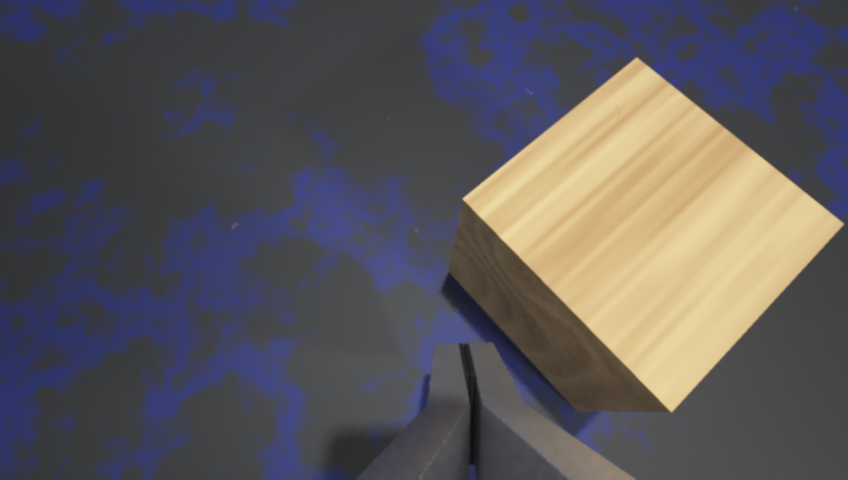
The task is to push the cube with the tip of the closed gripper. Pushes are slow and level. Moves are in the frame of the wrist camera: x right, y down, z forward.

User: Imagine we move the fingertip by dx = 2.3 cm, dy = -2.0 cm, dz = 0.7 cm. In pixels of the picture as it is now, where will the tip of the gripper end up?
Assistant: (551, 299)

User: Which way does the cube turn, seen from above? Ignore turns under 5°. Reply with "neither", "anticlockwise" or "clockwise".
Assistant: neither

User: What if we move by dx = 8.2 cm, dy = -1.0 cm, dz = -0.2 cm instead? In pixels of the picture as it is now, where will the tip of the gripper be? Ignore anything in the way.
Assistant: (814, 345)

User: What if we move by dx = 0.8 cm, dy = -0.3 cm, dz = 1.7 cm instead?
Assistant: (487, 354)

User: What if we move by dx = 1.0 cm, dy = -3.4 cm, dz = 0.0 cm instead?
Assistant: (503, 243)

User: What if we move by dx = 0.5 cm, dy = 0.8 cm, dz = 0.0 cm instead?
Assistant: (482, 419)

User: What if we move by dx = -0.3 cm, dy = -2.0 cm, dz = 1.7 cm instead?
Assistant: (446, 293)
